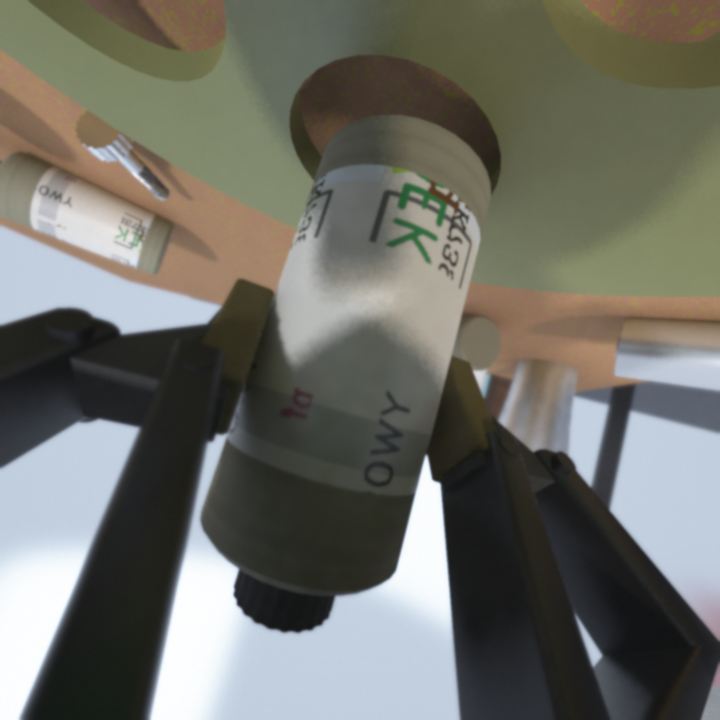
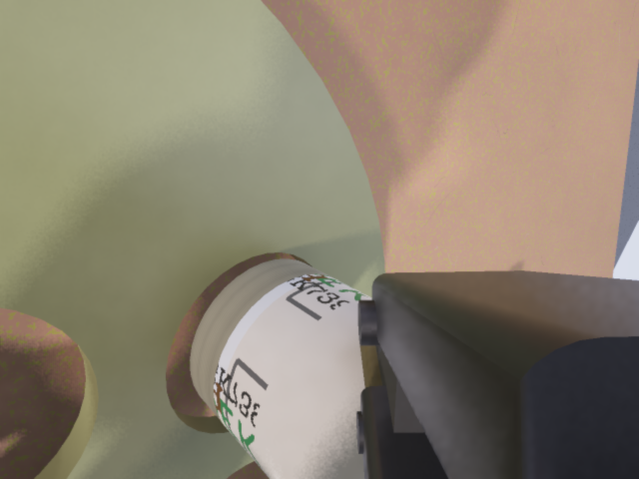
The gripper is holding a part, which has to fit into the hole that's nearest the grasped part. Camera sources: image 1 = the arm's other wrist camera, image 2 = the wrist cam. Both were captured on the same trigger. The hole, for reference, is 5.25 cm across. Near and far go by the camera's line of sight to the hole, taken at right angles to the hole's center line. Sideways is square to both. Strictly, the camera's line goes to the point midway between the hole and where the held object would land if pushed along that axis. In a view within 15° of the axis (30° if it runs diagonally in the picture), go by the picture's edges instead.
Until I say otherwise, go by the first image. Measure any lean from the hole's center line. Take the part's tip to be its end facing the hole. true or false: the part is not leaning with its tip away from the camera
false

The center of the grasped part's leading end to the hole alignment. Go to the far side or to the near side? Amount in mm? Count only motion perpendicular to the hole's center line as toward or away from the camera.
near side, 1 mm

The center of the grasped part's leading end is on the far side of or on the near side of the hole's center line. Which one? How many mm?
far side, 1 mm

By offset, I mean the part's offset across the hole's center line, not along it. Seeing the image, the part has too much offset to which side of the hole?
The right

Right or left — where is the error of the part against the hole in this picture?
Right
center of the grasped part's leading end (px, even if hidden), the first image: (404, 187)
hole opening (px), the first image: (390, 168)
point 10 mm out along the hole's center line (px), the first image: (379, 204)
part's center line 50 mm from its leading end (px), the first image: (349, 373)
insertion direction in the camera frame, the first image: [0.29, -0.95, 0.10]
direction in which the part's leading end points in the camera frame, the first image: [0.28, -0.95, 0.14]
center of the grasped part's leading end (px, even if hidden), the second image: (262, 332)
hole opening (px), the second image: (258, 344)
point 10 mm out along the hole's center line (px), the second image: (281, 361)
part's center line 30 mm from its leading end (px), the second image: (342, 395)
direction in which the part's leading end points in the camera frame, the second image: [-0.66, -0.30, 0.69]
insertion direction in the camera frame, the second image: [-0.69, -0.28, 0.67]
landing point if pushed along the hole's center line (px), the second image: (257, 328)
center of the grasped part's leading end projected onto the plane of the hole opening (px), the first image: (407, 178)

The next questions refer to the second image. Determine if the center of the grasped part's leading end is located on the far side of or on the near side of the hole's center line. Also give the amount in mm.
near side, 4 mm

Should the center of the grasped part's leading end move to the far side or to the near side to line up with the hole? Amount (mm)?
far side, 4 mm
